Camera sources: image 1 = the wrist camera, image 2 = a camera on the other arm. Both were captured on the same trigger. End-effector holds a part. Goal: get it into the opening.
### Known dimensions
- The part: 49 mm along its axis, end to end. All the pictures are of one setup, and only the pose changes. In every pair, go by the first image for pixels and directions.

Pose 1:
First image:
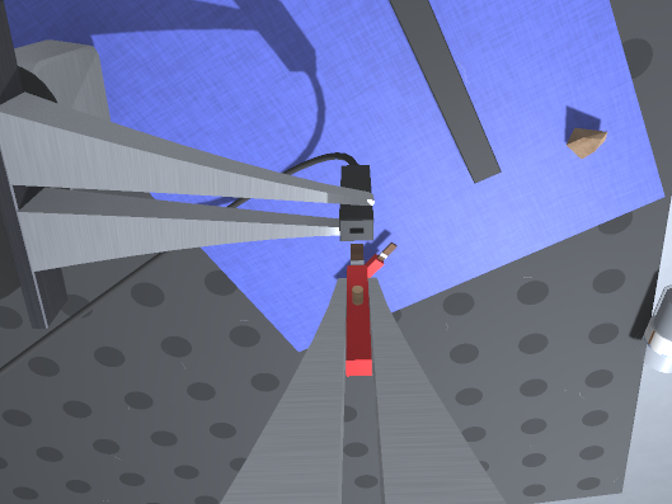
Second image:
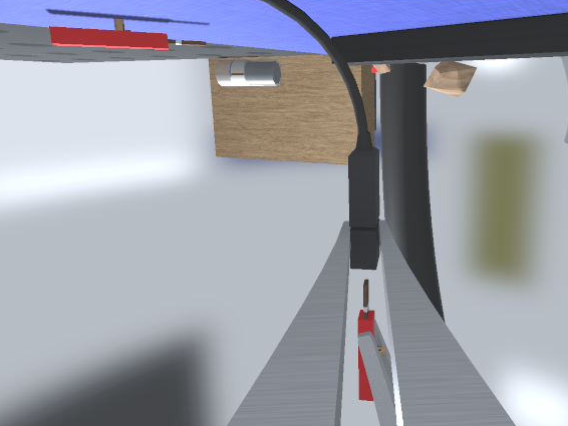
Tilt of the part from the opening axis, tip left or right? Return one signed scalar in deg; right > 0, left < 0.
0.0
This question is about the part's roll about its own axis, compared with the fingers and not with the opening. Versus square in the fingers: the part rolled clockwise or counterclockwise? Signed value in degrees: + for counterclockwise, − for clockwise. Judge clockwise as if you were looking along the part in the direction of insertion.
0.0
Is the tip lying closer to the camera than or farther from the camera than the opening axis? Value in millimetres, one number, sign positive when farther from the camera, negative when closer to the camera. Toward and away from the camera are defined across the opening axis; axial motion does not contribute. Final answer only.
0.0
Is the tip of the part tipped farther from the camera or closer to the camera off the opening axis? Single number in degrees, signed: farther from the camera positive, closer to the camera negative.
0.0
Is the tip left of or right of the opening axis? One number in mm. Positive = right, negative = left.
0.0

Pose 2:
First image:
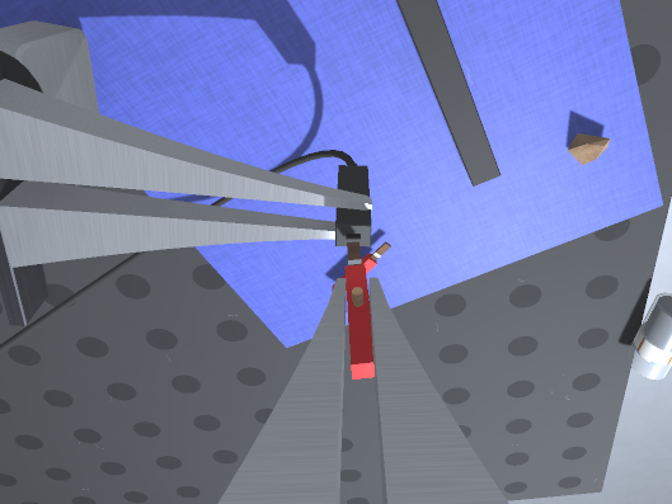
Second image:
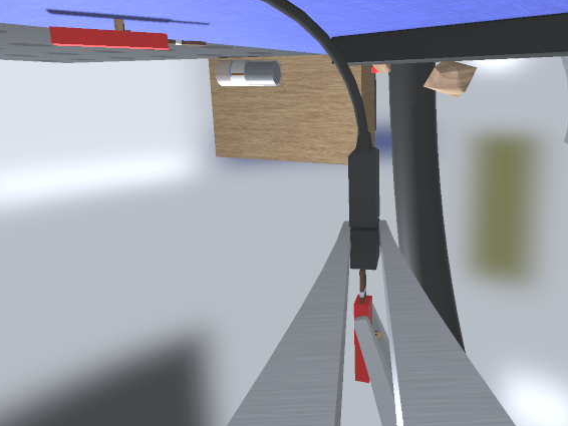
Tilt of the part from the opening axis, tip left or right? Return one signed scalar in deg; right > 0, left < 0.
-3.1
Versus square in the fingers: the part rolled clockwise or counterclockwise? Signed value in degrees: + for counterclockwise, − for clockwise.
3.1
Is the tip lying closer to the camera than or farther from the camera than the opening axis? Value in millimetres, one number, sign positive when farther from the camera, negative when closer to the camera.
1.1
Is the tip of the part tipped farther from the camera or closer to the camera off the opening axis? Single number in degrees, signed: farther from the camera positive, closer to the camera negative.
-0.7
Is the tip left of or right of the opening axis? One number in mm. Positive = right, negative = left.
0.0

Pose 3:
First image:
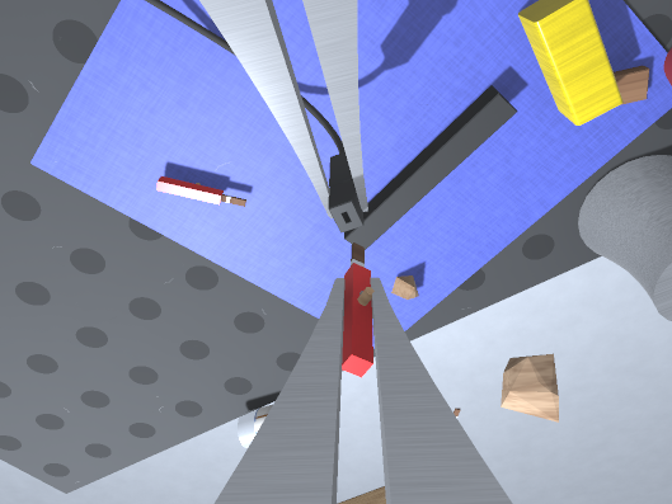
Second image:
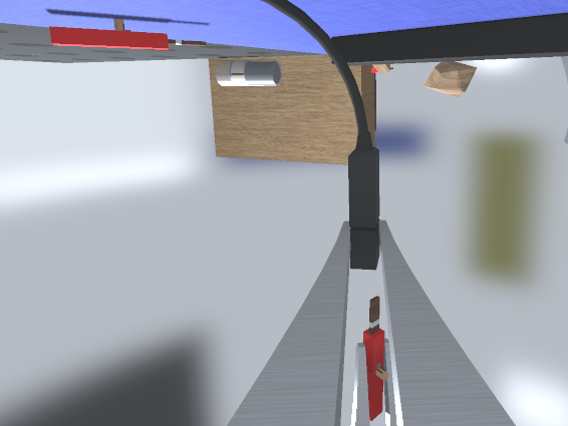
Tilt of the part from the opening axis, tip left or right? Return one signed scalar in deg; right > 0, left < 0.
2.3
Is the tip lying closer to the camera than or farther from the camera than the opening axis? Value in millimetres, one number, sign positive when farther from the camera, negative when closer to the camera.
0.8
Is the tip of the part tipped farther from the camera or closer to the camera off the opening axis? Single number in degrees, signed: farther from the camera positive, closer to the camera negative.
2.1
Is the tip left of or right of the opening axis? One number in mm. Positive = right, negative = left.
3.6

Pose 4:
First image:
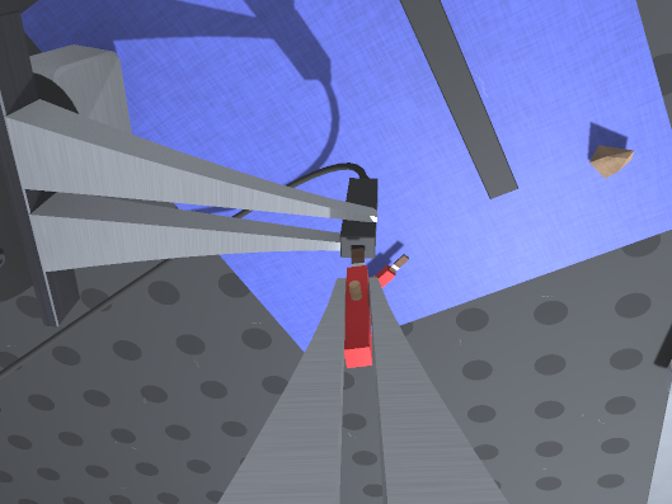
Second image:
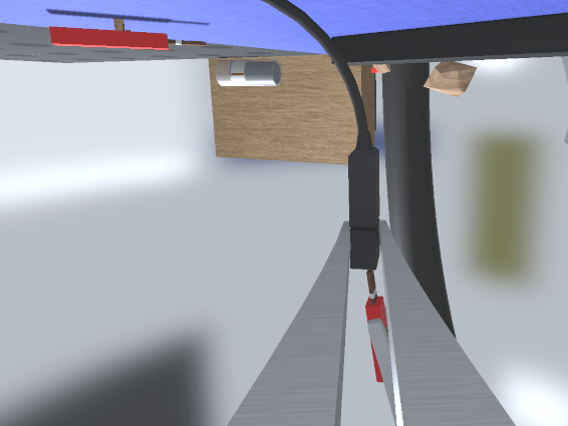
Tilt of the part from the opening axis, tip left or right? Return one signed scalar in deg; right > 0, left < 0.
-3.2
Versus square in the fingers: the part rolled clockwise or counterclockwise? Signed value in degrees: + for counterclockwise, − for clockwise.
7.4
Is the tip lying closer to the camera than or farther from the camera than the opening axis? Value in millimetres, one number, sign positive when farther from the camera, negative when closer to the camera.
-1.5
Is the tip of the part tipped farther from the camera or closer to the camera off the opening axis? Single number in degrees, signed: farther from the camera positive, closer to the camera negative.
6.9
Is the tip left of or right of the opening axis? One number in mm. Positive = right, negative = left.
0.2
